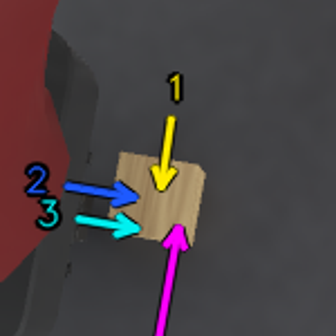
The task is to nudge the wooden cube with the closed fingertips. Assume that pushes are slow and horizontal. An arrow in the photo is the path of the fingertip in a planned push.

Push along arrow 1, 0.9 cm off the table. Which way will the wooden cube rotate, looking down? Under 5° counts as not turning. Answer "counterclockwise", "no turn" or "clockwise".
no turn
